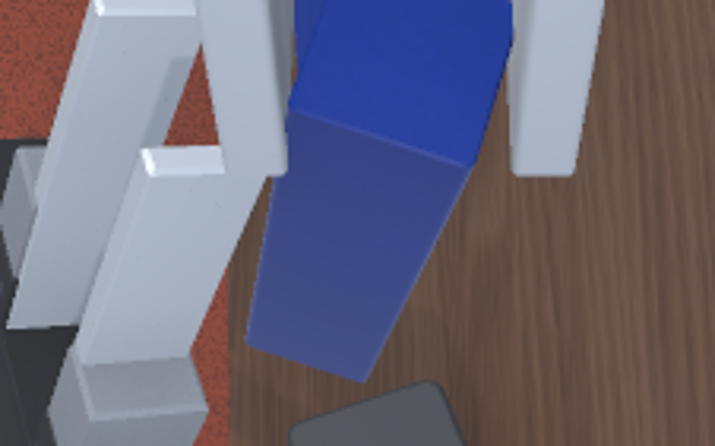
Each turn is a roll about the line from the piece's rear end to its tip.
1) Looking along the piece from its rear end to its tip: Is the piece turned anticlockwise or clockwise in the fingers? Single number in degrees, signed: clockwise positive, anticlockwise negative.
17
